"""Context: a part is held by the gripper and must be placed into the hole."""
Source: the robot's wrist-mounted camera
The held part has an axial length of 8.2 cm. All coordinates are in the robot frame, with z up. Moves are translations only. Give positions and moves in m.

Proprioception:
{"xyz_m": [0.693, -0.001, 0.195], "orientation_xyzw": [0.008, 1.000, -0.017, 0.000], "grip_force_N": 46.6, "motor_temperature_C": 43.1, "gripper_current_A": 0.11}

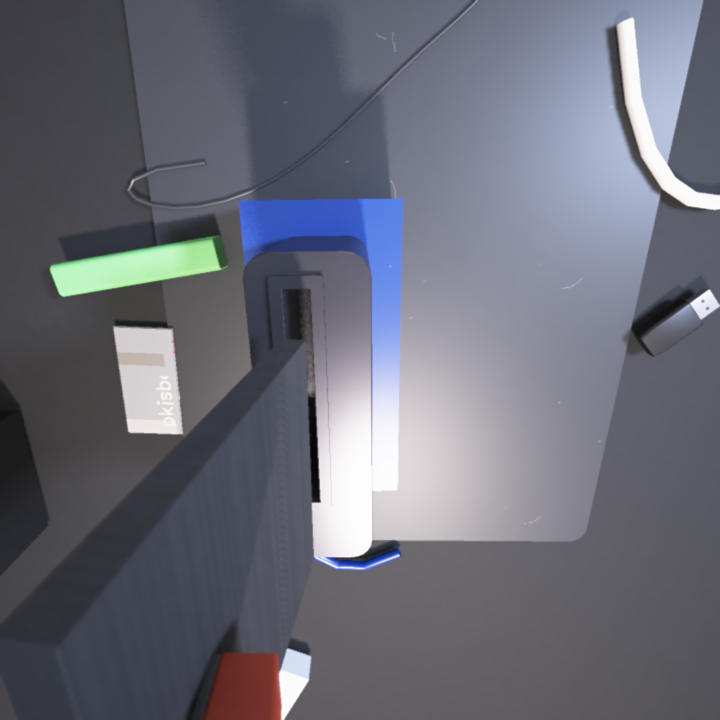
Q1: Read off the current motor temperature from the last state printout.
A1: 43.1 C

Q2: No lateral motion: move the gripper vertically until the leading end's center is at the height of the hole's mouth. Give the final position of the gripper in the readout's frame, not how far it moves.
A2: [0.693, -0.001, 0.180]
